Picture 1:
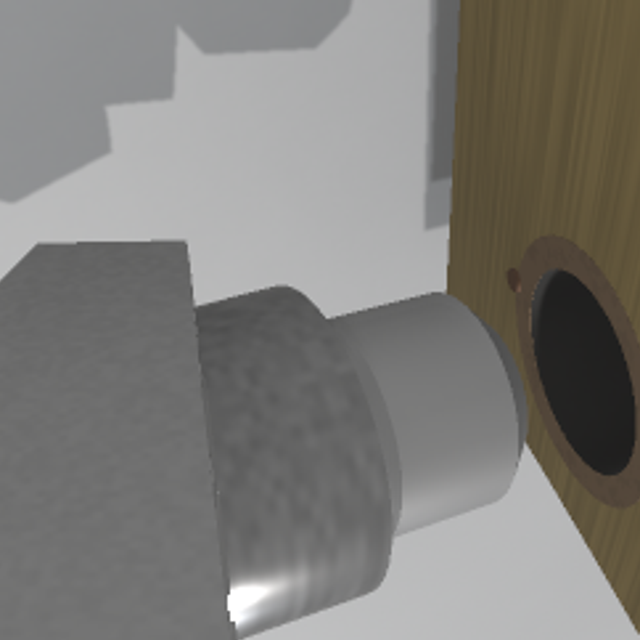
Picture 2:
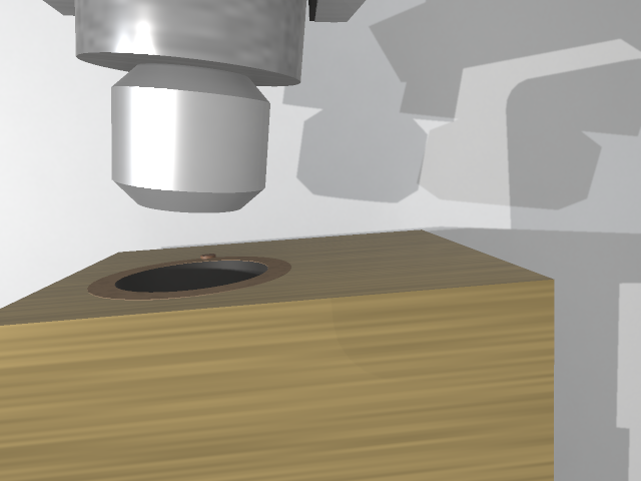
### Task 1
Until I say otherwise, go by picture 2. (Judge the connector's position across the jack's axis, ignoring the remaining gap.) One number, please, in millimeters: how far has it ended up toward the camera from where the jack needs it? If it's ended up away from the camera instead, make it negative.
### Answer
-1 mm

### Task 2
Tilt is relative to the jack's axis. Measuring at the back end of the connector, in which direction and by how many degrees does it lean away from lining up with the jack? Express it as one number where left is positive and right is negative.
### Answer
-7.1°

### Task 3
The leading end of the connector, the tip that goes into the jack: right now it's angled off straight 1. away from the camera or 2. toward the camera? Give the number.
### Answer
1
